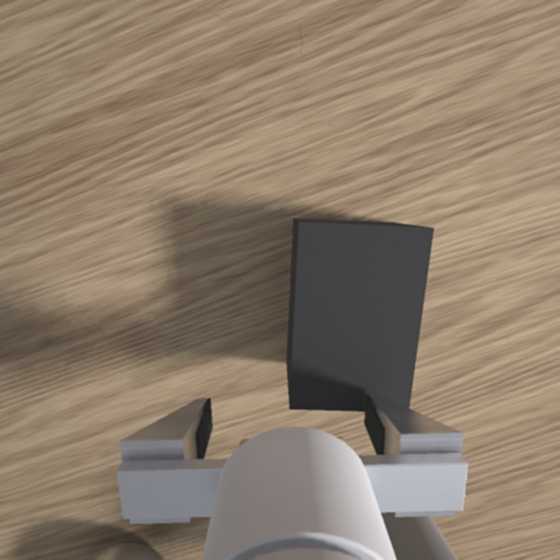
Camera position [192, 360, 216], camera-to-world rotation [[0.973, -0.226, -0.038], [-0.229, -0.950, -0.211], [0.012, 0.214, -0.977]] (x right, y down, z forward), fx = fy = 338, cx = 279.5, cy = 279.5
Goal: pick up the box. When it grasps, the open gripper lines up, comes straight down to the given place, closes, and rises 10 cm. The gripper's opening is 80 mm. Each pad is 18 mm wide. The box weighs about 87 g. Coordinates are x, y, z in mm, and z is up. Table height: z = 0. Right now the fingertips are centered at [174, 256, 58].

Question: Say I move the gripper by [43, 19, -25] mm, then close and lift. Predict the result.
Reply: It's held firmly, and lifts cleanly.

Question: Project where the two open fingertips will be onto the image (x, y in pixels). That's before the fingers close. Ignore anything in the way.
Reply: [282, 341] and [420, 338]

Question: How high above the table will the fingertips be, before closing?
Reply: 32 mm

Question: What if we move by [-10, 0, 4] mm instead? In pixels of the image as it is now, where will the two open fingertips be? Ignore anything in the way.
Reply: [192, 421] and [347, 417]
